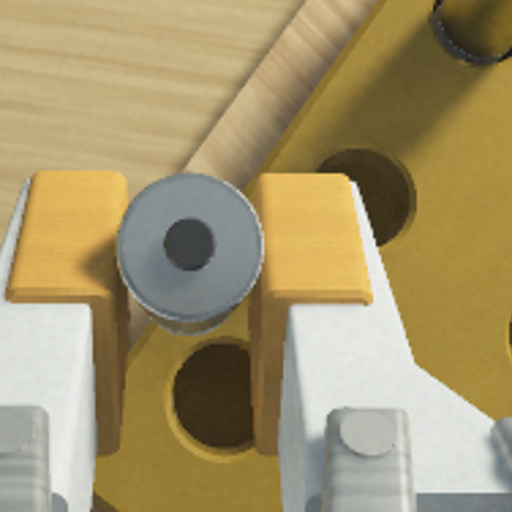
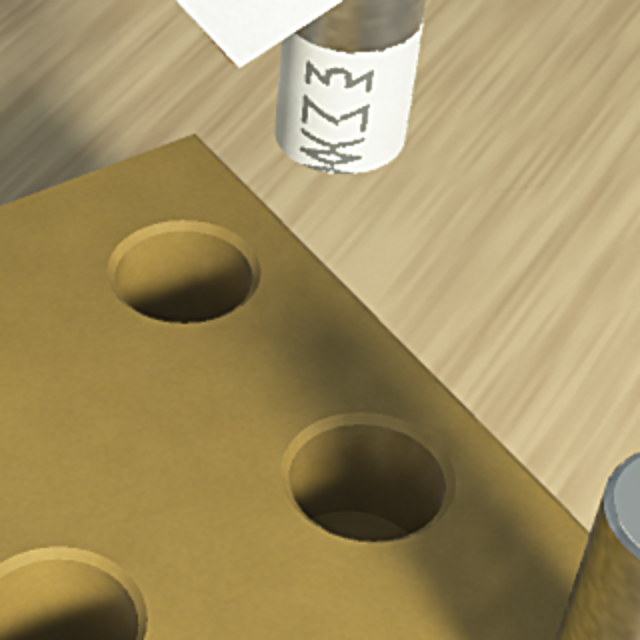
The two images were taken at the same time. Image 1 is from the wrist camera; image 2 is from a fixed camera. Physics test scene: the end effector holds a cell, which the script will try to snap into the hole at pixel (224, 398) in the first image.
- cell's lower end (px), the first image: (189, 283)
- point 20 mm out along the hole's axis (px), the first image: (227, 403)
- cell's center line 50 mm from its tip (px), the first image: (189, 245)
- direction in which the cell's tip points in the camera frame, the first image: [-0.02, 0.30, 0.95]
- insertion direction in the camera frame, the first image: [-0.01, 0.29, 0.96]
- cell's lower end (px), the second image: (339, 134)
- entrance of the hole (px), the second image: (183, 270)
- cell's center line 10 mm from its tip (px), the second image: (348, 58)
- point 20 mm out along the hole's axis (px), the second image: (187, 136)
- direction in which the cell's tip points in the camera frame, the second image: [0.04, 0.64, 0.76]
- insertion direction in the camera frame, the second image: [0.04, 0.65, 0.76]
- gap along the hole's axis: 21.3 mm
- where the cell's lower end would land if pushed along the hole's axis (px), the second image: (323, 279)
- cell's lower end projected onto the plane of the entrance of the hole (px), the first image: (191, 293)
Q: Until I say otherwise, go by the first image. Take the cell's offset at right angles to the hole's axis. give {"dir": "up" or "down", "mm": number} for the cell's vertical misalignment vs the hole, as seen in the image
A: {"dir": "up", "mm": 15.9}
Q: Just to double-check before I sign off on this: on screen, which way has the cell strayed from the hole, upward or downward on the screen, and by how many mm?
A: Upward, 15.9 mm
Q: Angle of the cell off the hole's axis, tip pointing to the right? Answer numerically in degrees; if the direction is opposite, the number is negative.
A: -1
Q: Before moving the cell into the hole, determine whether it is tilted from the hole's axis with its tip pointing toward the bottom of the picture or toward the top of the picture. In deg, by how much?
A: 0°
